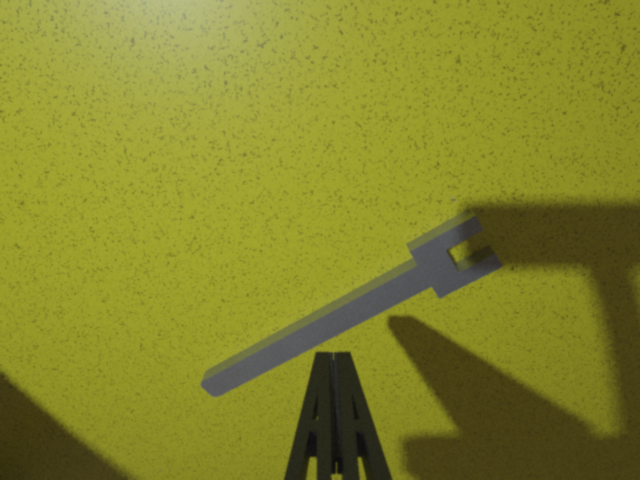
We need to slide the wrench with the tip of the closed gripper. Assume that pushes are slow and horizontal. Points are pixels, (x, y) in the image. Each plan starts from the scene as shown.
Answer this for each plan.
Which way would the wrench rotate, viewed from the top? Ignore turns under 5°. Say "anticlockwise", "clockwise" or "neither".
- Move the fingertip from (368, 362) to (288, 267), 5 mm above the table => clockwise
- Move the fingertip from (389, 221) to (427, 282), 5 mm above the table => clockwise
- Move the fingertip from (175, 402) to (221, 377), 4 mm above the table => neither
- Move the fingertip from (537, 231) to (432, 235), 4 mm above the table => anticlockwise
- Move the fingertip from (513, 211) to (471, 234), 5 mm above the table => neither
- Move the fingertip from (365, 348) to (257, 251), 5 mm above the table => clockwise
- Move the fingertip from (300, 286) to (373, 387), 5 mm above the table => anticlockwise
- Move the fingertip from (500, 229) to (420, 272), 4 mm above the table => neither
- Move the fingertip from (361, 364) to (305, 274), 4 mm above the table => clockwise
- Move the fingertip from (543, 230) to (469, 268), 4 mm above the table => neither
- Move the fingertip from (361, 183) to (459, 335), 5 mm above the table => clockwise
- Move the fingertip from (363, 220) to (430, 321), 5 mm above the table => clockwise
